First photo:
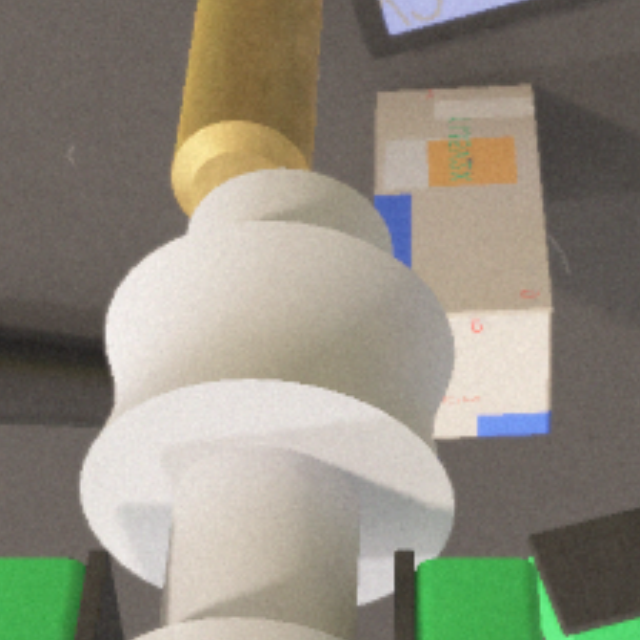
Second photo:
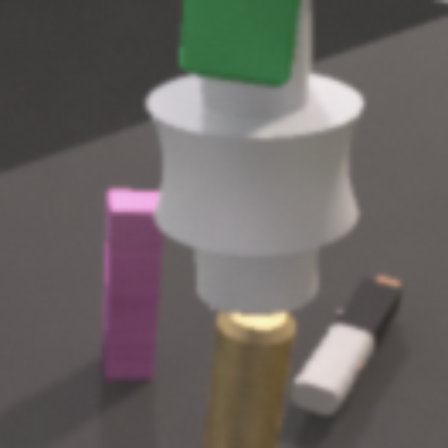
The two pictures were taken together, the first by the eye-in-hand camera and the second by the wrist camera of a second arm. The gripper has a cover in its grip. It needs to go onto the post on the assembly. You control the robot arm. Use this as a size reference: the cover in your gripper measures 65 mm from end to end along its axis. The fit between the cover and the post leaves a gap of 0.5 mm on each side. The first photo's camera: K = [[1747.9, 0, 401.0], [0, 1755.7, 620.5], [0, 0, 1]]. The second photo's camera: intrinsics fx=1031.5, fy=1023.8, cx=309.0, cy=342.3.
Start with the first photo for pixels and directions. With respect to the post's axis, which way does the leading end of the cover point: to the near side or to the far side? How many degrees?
near side, 7°

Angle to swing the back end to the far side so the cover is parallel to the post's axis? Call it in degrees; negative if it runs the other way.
-7
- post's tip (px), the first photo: [240, 194]
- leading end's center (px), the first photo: [290, 247]
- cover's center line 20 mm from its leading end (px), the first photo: [276, 406]
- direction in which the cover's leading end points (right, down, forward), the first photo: [0.02, -0.82, 0.57]
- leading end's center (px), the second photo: [257, 288]
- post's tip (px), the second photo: [257, 313]
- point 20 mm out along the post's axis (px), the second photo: [271, 207]
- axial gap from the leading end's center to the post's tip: 8 mm
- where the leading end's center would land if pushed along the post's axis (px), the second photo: [252, 328]
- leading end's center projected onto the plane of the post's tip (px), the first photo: [293, 198]
